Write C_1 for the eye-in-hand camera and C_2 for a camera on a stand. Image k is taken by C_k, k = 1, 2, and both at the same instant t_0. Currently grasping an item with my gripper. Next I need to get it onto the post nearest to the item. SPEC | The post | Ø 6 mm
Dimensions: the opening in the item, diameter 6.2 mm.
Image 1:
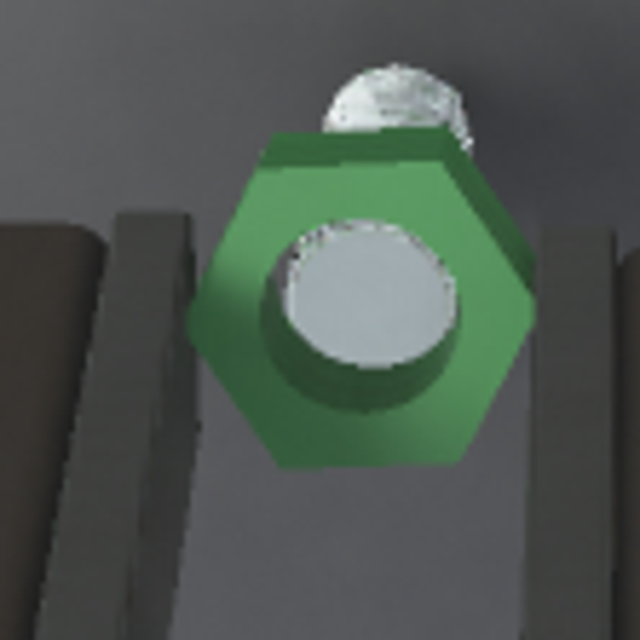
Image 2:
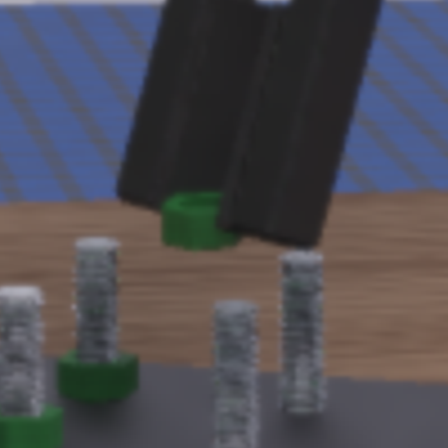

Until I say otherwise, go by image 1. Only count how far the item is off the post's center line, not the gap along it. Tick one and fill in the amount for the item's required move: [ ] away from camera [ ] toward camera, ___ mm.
Away from camera, 4.3 mm
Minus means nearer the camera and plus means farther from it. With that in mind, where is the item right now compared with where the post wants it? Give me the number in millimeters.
-4.3 mm
